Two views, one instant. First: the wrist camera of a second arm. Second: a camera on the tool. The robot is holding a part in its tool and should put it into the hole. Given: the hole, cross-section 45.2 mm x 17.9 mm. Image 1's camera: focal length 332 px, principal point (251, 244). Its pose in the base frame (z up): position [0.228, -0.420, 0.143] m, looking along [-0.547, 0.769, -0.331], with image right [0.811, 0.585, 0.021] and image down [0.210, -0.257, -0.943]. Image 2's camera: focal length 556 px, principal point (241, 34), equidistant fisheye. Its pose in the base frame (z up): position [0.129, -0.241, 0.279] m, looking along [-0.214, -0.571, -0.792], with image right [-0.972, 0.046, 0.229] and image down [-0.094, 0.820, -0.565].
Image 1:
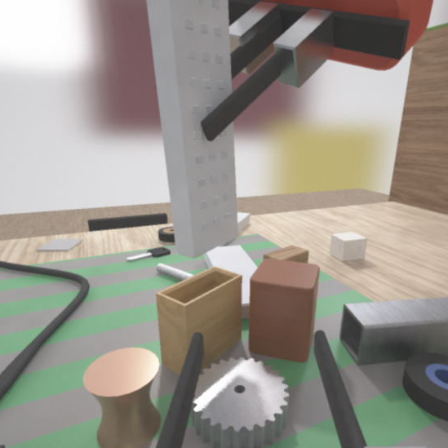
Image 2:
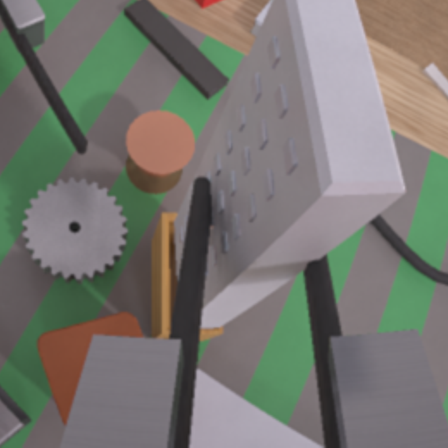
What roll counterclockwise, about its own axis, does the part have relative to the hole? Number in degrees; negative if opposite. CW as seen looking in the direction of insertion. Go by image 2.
+2
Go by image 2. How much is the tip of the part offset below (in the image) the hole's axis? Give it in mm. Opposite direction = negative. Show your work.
Tip at (195, 274), hole at (191, 272)
Gap along the axis ≈ 24.2 mm
Pushed straight in, it lands at (186, 284)
Its miss has a component of 12.5 px toward the bottom of the picture
Scale that way ≈ 2.34 px/mm
Offset = 12.5 / 2.34 = 5.3 mm
Answer: +5.3
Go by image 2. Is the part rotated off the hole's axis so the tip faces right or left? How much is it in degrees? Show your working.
Tip at (195, 274)
50 mm back along its center line: (225, 235)
If it were straight, that would be at (222, 244)
The difference has a component of 3.0 px right
At about 3.43 px/mm, that's 3.0 / 3.43 = 0.9 mm
Its back end leans asin(0.9 / 50) = 1° that way, so its tip points left
Answer: left, 1°
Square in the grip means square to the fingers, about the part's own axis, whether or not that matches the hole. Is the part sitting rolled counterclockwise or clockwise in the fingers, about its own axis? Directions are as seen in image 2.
counterclockwise
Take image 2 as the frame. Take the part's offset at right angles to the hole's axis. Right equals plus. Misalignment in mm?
-2.1 mm
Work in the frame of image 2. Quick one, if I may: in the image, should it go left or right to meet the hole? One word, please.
right
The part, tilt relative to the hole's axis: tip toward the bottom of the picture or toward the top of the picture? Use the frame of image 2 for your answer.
down
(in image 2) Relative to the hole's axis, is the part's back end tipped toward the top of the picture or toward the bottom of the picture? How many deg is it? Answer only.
up, 3°
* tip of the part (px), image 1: (209, 245)
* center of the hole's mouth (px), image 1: (201, 283)
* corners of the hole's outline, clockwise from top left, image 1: (163, 292), (215, 268), (235, 275), (185, 301)
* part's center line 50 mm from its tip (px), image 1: (202, 162)
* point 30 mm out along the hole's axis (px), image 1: (200, 238)
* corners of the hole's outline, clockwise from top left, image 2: (169, 220), (211, 221), (214, 326), (170, 325)
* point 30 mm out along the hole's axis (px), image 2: (203, 258)
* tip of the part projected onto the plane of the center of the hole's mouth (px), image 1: (210, 281)
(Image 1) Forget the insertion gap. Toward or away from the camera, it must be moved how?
Toward the camera
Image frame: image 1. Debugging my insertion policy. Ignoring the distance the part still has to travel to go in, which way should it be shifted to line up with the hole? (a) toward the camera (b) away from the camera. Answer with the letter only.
a
